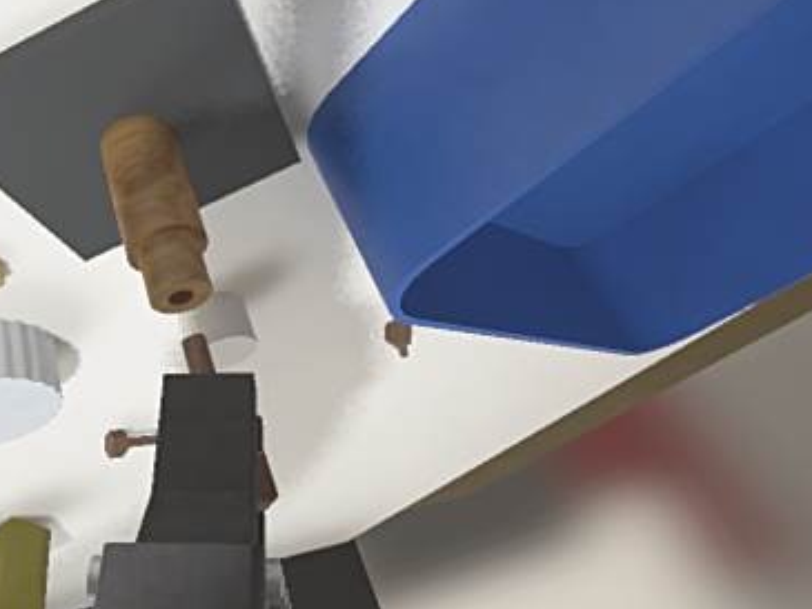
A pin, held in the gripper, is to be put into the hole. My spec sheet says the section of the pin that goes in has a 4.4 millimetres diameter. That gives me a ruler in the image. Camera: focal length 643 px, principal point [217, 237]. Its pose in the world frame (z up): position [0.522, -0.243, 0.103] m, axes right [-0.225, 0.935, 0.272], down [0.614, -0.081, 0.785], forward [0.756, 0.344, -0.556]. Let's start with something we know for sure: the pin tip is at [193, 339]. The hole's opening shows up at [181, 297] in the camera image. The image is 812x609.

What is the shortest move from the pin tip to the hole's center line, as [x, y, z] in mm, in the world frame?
[0.0, 0.1, 0.0]
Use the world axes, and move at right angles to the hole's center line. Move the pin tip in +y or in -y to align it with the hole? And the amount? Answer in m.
+y, 0.0001 m
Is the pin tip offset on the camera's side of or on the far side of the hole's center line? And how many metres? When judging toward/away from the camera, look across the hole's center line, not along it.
0.0000 m
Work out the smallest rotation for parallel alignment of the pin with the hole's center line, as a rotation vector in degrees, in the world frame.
[1, -2, 0]
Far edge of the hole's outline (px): [183, 304]
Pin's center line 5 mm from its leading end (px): [200, 365]
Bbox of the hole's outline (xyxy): [168, 290, 195, 305]
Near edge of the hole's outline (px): [180, 291]
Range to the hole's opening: 11.7 cm
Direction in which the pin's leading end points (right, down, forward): [-0.28, -0.81, 0.52]
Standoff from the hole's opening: 0.0086 m
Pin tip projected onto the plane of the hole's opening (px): [181, 298]
